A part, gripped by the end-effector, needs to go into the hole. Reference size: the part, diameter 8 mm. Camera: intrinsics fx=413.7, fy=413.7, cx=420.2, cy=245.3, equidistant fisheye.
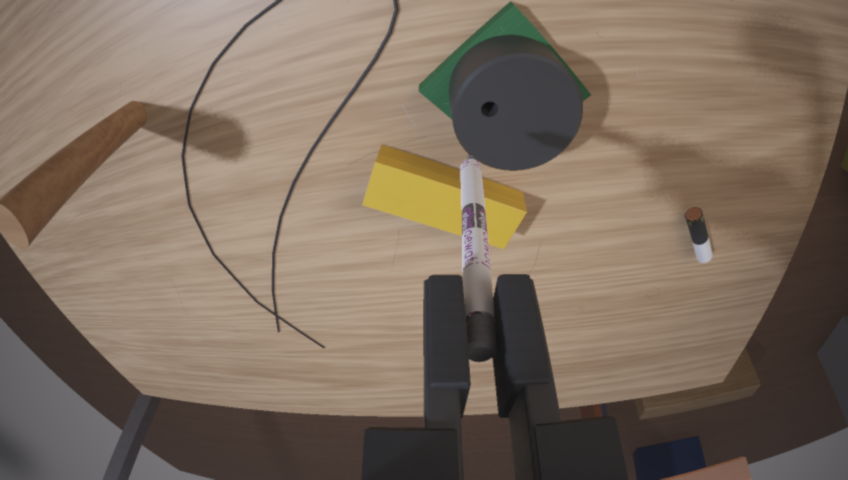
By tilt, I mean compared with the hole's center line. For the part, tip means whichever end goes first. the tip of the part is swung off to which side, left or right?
right
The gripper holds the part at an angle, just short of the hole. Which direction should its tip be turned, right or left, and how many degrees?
Left, 2 degrees
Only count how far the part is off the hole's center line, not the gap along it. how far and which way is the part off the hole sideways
13.4 mm left
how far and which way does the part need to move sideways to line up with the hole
13.4 mm right
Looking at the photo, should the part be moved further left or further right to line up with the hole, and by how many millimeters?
Further right, 13.4 mm
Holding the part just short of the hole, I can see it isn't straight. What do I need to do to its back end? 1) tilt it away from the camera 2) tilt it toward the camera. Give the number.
1
